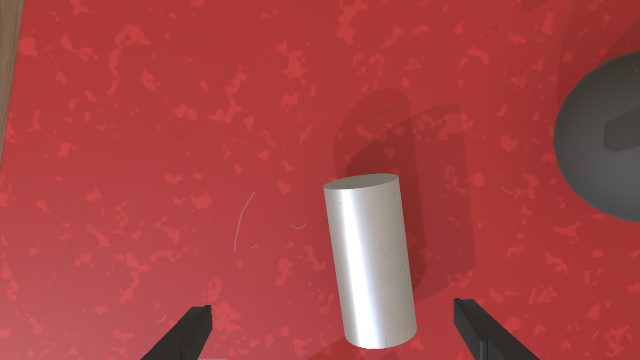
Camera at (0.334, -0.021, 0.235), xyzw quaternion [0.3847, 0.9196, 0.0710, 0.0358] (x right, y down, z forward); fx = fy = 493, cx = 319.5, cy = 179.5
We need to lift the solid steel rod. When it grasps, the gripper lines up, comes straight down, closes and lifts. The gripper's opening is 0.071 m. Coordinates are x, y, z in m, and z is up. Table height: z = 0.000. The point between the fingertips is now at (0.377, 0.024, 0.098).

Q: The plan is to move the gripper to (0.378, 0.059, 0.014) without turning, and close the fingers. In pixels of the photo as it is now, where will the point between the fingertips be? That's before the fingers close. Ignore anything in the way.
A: (380, 288)

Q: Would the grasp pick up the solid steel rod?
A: Yes.

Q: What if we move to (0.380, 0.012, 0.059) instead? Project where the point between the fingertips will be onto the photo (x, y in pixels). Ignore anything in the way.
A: (301, 252)

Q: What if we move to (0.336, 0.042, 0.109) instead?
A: (489, 273)

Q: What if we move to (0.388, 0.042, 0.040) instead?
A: (344, 300)

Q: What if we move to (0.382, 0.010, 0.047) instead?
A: (297, 243)

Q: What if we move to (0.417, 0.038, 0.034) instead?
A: (288, 334)

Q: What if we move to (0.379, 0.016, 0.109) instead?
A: (308, 315)

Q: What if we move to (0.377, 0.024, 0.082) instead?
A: (331, 292)
